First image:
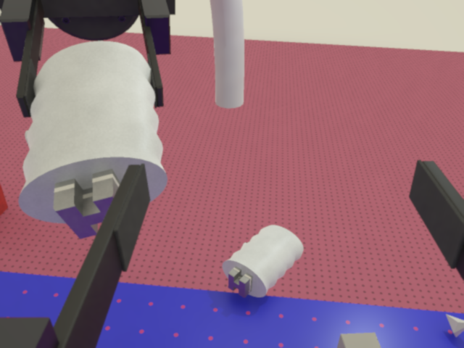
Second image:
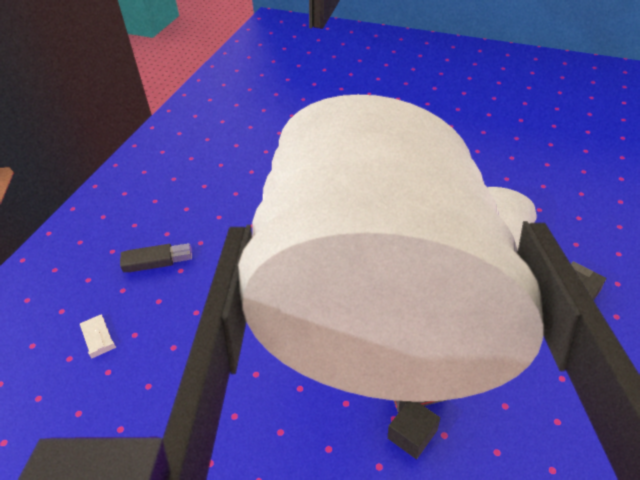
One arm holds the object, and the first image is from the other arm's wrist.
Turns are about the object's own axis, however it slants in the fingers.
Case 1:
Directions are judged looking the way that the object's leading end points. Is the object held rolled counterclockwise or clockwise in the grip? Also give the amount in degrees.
Clockwise, 14°
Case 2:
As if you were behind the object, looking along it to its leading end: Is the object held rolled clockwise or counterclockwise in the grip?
Clockwise
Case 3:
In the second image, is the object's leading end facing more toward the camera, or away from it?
Away
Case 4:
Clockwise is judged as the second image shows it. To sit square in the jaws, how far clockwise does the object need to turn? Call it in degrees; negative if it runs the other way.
-14
